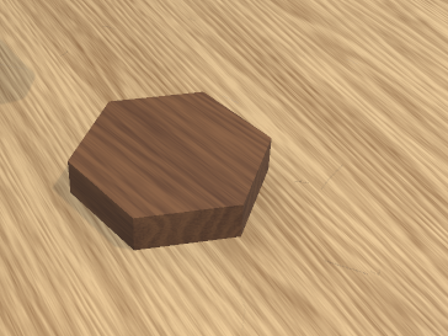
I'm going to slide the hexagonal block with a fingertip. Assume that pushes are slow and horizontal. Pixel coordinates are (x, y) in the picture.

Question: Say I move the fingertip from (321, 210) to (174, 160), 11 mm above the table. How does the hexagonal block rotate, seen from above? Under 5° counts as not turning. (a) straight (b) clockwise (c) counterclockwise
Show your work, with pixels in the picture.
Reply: In the picture, it goes mostly left.
The center of mass is at (171, 165). Projected to the push's height, it's at (171, 159).
The push's line passes through the center of mass.
Pushing left, through the center of mass, slides it with almost no turn.
Answer: a
